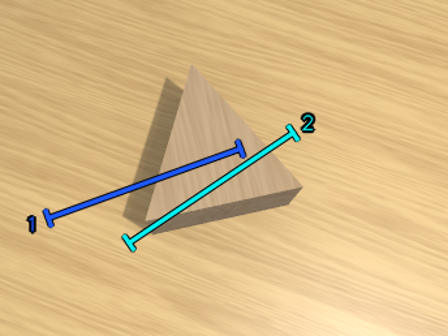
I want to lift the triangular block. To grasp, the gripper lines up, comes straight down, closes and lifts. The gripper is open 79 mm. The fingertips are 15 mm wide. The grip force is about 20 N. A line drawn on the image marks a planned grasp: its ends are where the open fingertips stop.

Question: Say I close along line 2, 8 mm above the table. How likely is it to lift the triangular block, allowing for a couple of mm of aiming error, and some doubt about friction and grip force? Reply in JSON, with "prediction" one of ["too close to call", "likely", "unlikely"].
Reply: {"prediction": "likely"}
